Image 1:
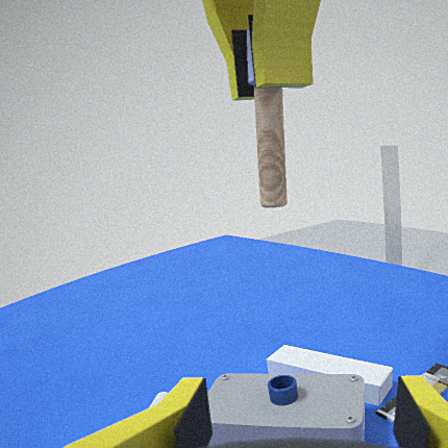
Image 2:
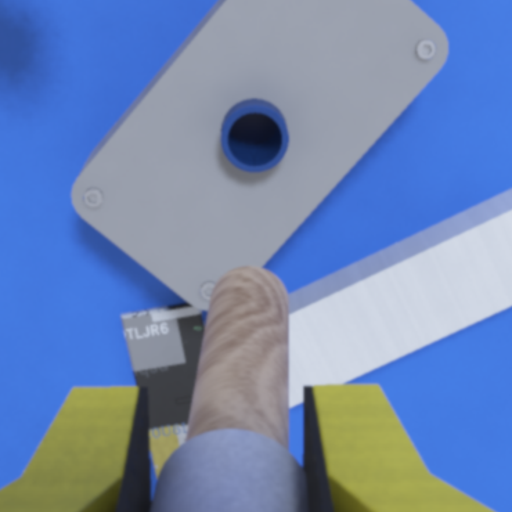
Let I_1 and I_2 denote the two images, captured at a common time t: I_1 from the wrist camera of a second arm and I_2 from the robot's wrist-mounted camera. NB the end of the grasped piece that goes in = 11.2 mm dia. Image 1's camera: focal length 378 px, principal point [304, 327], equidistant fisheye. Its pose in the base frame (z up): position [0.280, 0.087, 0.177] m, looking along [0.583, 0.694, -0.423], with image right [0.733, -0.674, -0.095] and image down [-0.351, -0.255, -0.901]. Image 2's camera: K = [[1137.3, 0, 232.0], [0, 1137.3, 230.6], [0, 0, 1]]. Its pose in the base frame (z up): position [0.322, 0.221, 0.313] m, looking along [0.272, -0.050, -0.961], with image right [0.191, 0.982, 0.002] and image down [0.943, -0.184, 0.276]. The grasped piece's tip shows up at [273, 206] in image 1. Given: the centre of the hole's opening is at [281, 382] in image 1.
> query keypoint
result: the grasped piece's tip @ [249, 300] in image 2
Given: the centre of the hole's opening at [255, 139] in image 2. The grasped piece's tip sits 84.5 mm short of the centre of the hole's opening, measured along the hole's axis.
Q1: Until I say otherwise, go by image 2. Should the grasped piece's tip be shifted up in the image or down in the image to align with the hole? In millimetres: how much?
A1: Up, 6 mm
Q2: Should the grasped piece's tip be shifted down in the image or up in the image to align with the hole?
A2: Up
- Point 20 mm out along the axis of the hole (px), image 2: [257, 159]
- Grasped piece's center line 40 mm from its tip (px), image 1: [269, 110]
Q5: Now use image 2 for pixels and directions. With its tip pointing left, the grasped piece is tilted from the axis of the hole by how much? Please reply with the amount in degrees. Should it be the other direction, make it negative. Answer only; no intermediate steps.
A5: -3
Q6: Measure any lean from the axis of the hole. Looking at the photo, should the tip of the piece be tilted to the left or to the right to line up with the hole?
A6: To the left.
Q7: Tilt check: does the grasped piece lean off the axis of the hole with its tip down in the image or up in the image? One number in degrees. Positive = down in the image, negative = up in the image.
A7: -2
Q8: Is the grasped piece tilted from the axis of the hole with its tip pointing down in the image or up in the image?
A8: Up
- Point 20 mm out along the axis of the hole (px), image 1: [276, 346]
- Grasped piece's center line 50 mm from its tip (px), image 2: [233, 485]
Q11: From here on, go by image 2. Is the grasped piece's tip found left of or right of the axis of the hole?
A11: Left
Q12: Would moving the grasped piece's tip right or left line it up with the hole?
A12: Right
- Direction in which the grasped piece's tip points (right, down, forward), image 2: [0.05, -0.32, 0.95]
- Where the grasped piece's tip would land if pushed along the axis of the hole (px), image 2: [243, 168]
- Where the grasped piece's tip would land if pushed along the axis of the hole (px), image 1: [295, 380]
